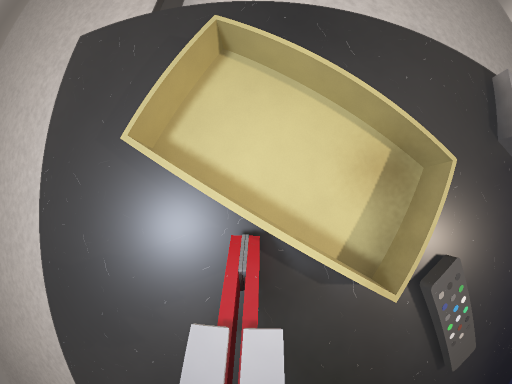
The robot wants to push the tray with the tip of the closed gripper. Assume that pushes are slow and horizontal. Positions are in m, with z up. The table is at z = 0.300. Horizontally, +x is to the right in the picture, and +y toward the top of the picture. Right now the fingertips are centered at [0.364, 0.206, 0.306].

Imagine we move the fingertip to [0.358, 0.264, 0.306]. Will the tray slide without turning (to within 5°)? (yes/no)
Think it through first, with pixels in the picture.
The push goes from [246, 245] to [237, 159].
In the picture, it goes mostly up.
The center of mass is at [302, 150].
The push's line passes left of the center of mass.
Pushing up, left of the center of mass, turns it clockwise.
Answer: no
